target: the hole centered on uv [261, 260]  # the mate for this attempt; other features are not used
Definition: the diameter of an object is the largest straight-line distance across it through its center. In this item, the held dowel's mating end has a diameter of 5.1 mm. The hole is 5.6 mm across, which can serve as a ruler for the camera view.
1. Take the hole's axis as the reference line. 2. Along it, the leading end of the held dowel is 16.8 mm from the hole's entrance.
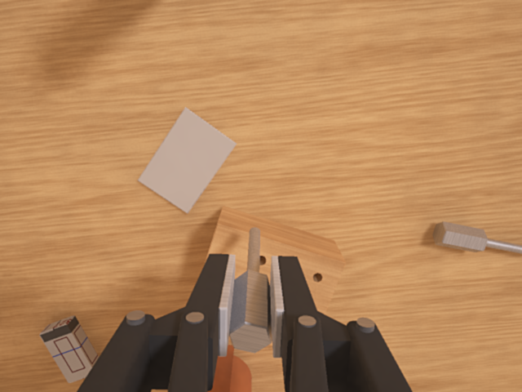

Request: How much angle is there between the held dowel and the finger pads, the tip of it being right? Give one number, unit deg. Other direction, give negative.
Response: 0

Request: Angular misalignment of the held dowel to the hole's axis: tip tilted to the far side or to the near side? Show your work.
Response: If it were straight, the held dowel would be seen about 20° from end-on
It's seen about 34° from end-on
Its tail end leans 34 - 20 = 14° to the far side, so its tip points to the near side
Answer: Near side

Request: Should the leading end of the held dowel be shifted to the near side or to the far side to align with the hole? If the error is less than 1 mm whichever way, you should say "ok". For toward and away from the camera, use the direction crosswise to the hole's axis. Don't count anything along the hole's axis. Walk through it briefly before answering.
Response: Tip at [254, 231], hole at [261, 260]
Gap along the axis ≈ 16.8 mm
Pushed straight in, it lands at [255, 220]
Its miss has a component of 39.8 px to the near side
Scale that way ≈ 1.83 px/mm
Offset = 39.8 / 1.83 = 21.7 mm
Answer: Far side
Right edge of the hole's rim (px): [266, 260]
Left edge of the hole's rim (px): [255, 260]
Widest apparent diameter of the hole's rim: 11 px
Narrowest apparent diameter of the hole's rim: 10 px
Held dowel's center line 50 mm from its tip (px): [251, 313]
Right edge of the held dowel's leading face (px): [260, 231]
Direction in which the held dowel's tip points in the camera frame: [0.01, -0.48, 0.88]
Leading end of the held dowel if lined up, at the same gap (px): [261, 275]
